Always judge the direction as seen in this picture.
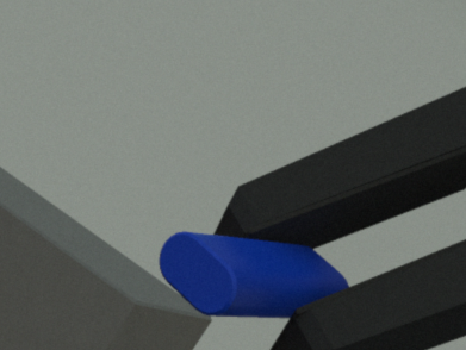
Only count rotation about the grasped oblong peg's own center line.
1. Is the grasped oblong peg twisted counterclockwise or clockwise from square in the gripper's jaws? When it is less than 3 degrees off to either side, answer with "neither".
counterclockwise
